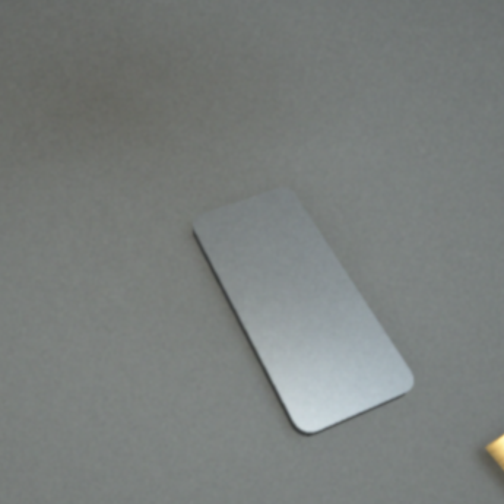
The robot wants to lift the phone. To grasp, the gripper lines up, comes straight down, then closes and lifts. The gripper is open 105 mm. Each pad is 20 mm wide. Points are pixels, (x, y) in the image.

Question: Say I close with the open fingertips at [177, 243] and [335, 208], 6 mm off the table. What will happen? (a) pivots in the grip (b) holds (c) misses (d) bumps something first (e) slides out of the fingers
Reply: b
